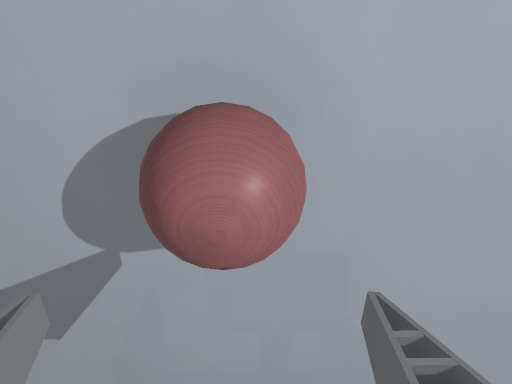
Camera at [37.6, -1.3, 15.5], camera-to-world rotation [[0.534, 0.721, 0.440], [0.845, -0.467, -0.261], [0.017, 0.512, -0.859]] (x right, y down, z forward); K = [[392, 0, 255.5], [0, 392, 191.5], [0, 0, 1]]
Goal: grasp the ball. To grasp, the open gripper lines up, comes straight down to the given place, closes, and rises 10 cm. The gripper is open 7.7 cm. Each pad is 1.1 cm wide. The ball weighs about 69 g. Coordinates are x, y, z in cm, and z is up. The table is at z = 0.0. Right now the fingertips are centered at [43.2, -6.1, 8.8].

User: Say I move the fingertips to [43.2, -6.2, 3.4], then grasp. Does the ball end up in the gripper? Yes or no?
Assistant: Yes

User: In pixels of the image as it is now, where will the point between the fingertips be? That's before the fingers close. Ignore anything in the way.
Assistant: [218, 195]

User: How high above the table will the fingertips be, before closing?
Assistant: 3.4 cm

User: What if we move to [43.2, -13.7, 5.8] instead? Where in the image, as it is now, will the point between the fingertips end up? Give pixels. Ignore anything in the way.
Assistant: [42, 326]

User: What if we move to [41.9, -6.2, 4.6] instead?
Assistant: [192, 185]

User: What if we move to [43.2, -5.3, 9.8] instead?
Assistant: [230, 330]

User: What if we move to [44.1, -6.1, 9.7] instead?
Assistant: [225, 361]
